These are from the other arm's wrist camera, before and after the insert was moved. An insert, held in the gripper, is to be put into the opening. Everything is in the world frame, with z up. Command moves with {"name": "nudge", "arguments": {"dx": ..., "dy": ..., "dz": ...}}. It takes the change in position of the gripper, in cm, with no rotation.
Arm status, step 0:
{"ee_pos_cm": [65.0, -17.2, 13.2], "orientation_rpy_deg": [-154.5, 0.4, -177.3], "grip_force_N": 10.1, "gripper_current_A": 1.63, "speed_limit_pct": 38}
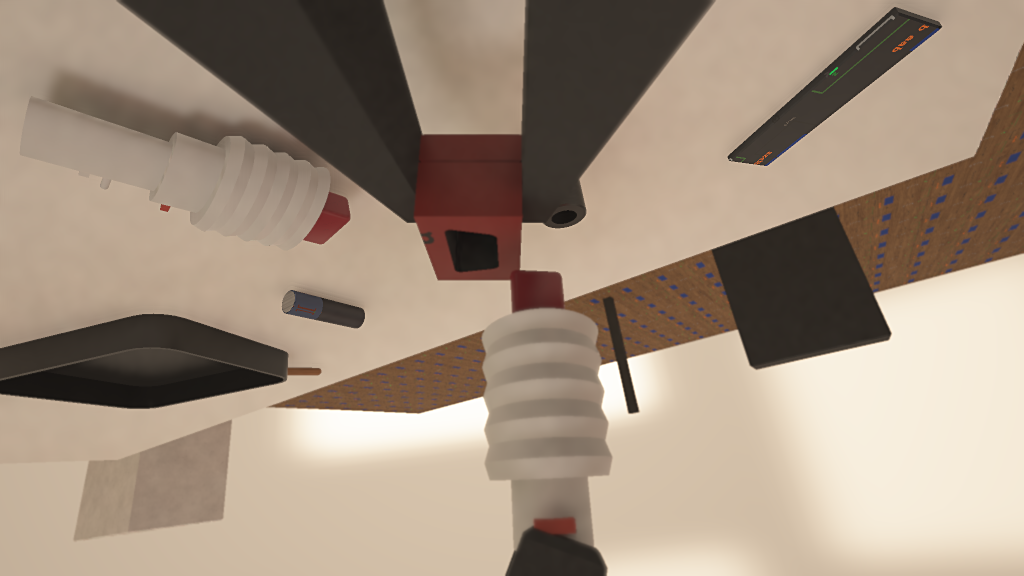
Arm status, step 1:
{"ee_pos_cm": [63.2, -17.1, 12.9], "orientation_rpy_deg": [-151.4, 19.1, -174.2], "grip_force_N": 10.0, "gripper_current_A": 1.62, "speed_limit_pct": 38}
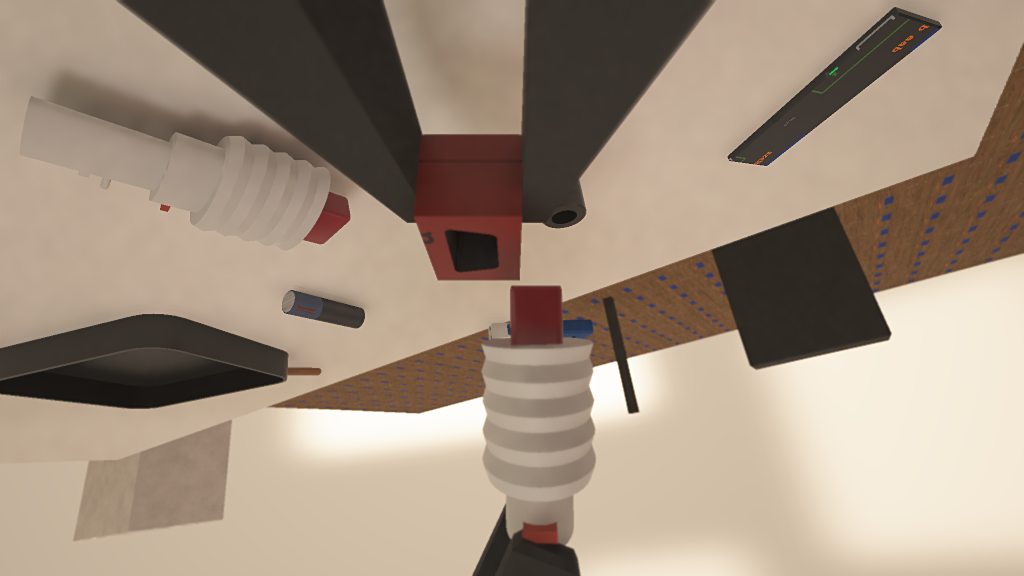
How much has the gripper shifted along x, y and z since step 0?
[-1.8, 0.1, -0.3]
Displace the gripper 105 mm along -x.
{"name": "nudge", "arguments": {"dx": -10.5, "dy": 0.0, "dz": 0.0}}
